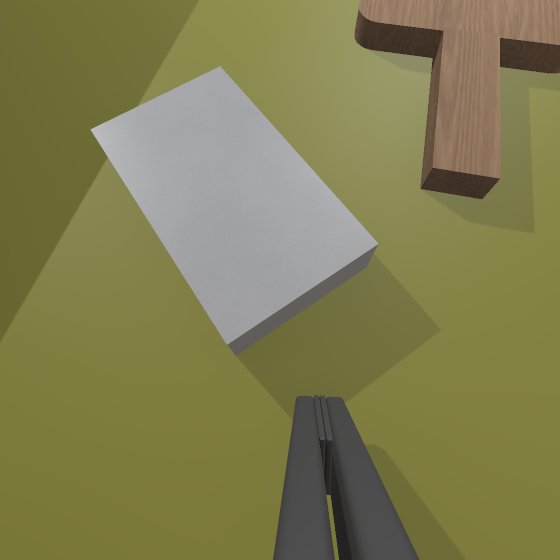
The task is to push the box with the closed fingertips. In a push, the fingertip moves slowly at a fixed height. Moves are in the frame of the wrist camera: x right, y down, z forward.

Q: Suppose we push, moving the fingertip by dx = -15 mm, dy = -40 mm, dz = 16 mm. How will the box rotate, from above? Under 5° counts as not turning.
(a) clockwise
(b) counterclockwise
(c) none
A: c

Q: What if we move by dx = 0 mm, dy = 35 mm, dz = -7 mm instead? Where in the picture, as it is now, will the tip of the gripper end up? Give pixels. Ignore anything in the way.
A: (321, 542)
